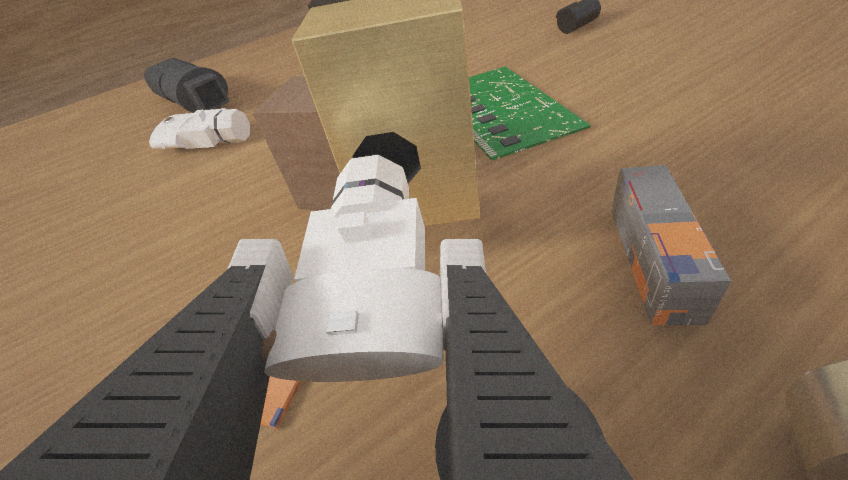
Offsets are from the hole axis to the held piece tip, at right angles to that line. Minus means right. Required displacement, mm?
-3.3 mm
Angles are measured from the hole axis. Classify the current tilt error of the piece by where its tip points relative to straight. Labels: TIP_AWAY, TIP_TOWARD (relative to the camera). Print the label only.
TIP_TOWARD
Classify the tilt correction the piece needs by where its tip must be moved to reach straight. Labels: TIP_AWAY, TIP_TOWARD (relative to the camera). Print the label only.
TIP_AWAY
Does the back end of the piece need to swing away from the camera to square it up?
No
